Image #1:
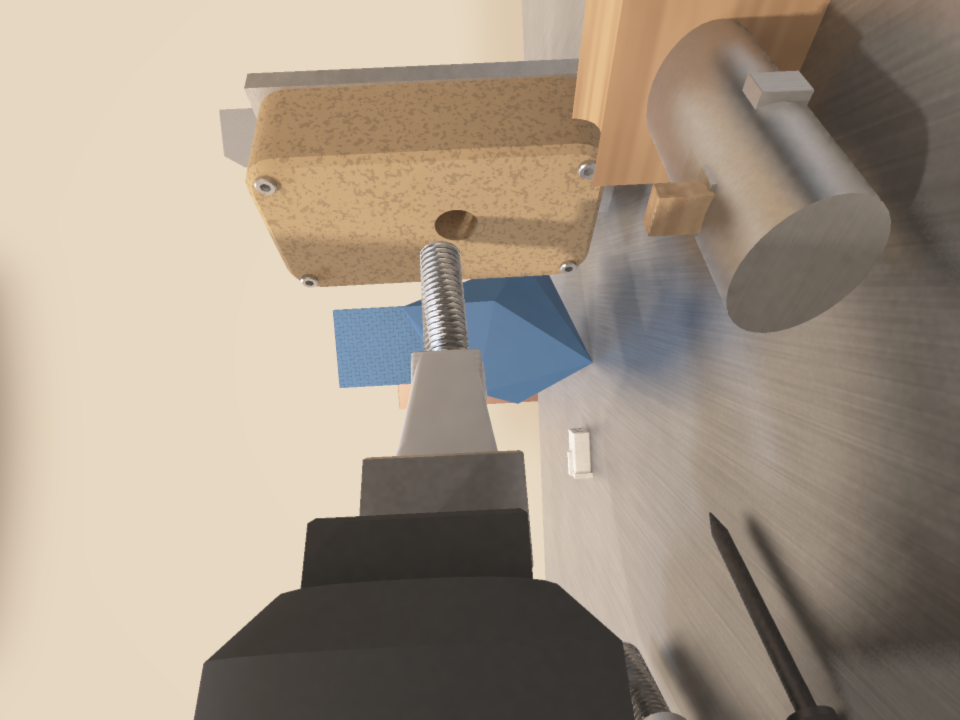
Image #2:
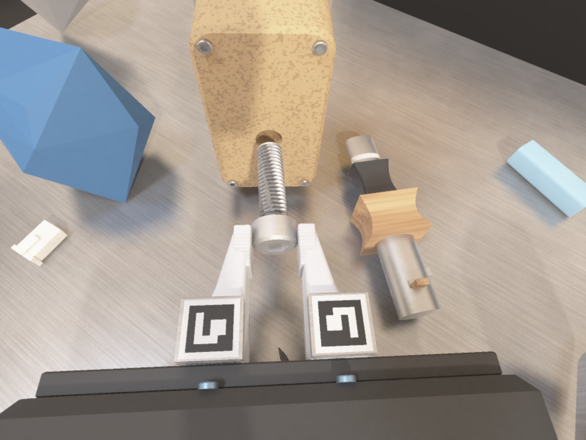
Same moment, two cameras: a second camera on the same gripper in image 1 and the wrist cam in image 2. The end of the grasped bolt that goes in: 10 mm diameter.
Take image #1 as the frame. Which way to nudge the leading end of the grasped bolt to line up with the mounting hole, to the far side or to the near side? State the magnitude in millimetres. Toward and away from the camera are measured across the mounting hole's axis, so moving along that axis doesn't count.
0.1 mm to the far side
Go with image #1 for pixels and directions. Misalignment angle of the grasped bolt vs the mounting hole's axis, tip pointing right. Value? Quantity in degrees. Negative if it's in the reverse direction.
-2
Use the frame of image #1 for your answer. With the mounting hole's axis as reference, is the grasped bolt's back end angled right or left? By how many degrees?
2 degrees right
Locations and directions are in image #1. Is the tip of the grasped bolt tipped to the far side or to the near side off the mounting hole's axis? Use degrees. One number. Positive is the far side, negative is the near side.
3
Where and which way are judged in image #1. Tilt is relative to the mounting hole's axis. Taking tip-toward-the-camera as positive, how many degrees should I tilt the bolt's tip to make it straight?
3 degrees
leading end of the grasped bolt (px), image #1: (439, 253)
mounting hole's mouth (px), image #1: (456, 225)
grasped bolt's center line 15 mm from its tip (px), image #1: (443, 303)
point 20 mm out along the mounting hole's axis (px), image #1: (460, 290)
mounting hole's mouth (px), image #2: (269, 139)
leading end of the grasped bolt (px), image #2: (269, 149)
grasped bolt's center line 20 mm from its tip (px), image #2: (272, 193)
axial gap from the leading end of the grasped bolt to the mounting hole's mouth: 9.0 mm
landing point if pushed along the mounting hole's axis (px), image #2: (269, 132)
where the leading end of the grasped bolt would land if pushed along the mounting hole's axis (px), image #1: (438, 225)
